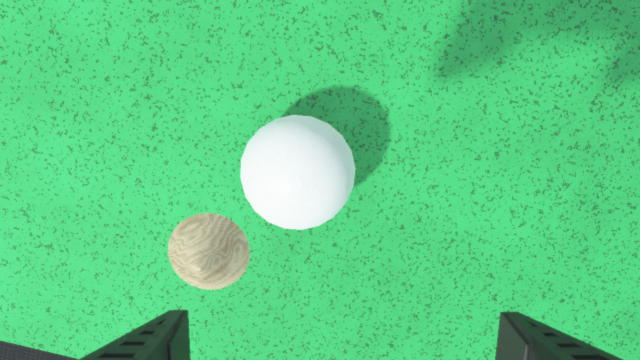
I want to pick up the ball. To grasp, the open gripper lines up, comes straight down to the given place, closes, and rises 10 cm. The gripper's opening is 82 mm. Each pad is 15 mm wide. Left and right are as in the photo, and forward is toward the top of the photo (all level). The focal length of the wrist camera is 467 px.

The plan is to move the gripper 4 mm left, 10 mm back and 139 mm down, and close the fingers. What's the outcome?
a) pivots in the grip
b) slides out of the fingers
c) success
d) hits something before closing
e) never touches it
b

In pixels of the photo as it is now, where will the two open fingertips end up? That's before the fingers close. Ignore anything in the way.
(245, 216) and (391, 218)

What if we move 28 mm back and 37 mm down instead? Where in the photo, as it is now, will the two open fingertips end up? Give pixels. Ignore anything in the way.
(221, 349) and (450, 350)

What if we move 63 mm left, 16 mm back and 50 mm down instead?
(57, 301) and (277, 302)

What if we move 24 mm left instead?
(96, 336) and (406, 338)

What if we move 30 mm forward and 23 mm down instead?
(203, 201) and (475, 204)

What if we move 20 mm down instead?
(206, 300) and (471, 301)

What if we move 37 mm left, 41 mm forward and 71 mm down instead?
(134, 144) and (343, 147)

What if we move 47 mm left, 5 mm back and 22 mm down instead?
(57, 311) and (320, 312)
